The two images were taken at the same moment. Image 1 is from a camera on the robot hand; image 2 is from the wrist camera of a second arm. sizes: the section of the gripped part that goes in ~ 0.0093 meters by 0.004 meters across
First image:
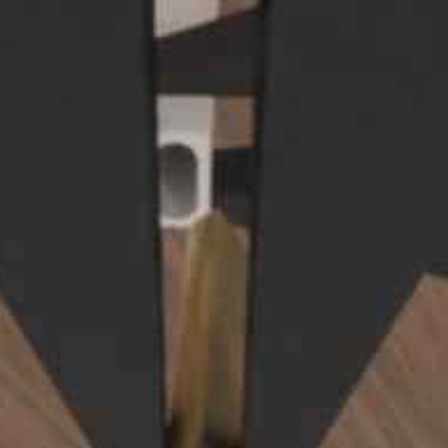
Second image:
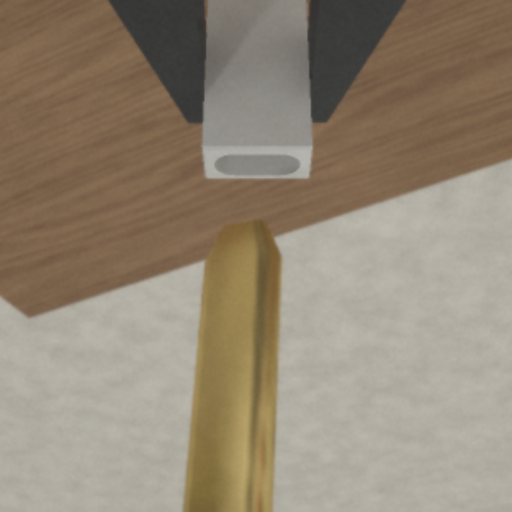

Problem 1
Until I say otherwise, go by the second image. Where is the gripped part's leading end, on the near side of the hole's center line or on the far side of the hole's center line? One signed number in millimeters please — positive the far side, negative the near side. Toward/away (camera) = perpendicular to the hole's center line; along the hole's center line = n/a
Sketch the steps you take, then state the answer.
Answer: The second image: leading end at (245, 226), hole at (257, 165)
The first image: leading end at (222, 230), hole at (175, 182)
Let g be the gap along the axis, d the offset away from the second image's camera, and s the offset to the right in the second image
s ≈ -1.4 mm
In the second image it looks 6.8 mm out along the axis: 0.88 g + 0.48 d = 6.8
In the first image it looks 5.5 mm across the axis (right is positive): -1.0 d + 0.07 s = 5.5
Solving: g = 10.8 mm, d = -5.6 mm
Final answer: -5.6
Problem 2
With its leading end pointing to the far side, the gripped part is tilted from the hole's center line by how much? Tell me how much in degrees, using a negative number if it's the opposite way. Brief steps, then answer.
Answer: Leading end at (245, 226)
20 mm back along its center line: (233, 416)
If it were straight, that would be at (243, 415)
The difference has a component of 1.3 px to the far side
At about 2.33 px/mm, that's 1.3 / 2.33 = 0.6 mm
Its rear end leans asin(0.6 / 20) = 2° that way, so its leading end points to the near side
Final answer: -2
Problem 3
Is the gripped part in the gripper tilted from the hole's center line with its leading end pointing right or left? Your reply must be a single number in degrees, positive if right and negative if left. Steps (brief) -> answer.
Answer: Leading end at (245, 226)
20 mm back along its center line: (233, 416)
If it were straight, that would be at (243, 415)
The difference has a component of 10.9 px left
At about 10.28 px/mm, that's 10.9 / 10.28 = 1.1 mm
Its rear end leans asin(1.1 / 20) = 3° that way, so its leading end points right
Final answer: +3
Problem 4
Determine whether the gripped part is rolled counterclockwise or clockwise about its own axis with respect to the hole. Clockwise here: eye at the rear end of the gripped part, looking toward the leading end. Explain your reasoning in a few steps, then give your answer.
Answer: Across its leading end, its midline runs from (224, 230) to (266, 222)
Matched to the hole, that would run from (220, 225) to (270, 228)
So it's rolled about 32° counterclockwise
Final answer: Counterclockwise
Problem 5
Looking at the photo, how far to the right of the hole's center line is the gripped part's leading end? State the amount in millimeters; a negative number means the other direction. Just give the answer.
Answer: -1.4
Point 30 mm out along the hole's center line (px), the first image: (163, 356)
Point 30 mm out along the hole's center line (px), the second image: (257, 419)
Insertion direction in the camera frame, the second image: [0.01, -0.85, 0.53]
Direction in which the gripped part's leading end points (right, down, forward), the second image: [0.06, -0.86, 0.51]
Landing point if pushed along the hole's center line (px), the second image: (245, 141)
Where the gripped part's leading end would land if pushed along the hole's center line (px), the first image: (223, 173)
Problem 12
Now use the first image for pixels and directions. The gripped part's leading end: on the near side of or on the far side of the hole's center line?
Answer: Near side
